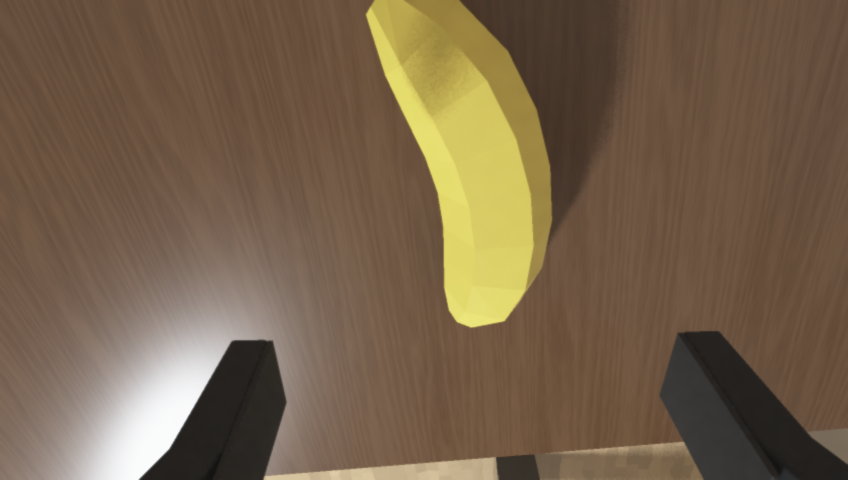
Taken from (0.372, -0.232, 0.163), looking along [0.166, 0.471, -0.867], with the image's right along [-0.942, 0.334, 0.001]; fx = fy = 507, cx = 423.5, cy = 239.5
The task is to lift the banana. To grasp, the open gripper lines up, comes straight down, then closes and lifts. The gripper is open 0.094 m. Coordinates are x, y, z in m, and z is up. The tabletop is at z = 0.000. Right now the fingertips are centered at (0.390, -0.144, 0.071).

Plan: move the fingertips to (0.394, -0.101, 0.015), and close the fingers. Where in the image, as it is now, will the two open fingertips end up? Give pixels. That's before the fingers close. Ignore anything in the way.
(359, 346) and (607, 342)

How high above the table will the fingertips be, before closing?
0.015 m

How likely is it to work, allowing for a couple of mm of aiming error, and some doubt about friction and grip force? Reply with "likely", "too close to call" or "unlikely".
unlikely

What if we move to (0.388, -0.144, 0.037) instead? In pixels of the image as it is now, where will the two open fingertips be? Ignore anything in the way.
(314, 287) and (626, 281)

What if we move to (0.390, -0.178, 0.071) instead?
(205, 260) and (649, 251)
